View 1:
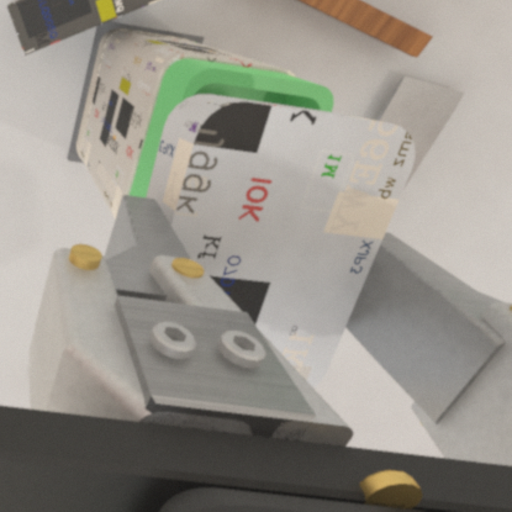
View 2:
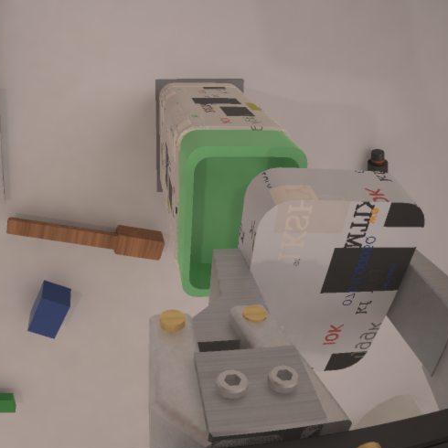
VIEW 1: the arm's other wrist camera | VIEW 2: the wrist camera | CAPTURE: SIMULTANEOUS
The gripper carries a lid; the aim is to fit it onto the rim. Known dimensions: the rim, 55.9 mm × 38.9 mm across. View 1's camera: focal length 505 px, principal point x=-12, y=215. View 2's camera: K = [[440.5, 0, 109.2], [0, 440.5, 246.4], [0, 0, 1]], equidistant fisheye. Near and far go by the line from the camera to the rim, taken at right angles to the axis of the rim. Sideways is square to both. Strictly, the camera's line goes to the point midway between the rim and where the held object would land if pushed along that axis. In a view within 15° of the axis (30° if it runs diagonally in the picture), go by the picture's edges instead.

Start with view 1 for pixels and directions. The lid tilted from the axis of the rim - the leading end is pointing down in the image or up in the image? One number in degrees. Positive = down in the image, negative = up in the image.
7
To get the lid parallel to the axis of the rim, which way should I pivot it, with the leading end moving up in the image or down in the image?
Up
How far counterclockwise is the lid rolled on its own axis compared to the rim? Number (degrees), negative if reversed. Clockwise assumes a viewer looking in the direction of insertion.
0
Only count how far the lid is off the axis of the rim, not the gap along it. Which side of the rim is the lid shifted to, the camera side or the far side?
The camera side, 7.9 mm.
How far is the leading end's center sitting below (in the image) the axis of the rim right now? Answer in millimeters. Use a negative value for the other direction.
9.9
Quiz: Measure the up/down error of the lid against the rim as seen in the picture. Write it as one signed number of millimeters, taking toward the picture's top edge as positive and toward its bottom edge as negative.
-9.9 mm
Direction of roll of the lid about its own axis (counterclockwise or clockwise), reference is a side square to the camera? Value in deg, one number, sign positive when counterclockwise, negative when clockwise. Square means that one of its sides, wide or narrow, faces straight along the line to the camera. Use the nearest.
26
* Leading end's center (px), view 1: x=229, y=239
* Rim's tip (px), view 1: x=229, y=180
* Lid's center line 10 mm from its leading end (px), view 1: x=255, y=257
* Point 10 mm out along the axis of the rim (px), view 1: x=246, y=195
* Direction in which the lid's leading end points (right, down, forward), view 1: [-0.06, -0.33, 0.94]
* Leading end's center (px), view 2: x=308, y=265
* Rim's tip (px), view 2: x=243, y=227
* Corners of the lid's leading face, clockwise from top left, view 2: x=248, y=166, x=405, y=172, x=345, y=333, x=221, y=339
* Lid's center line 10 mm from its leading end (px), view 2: x=318, y=290
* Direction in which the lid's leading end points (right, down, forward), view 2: [0.07, -0.62, 0.78]
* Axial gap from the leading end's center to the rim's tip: 29.2 mm
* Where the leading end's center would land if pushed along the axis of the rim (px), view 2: x=278, y=215
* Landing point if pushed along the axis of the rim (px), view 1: x=182, y=189
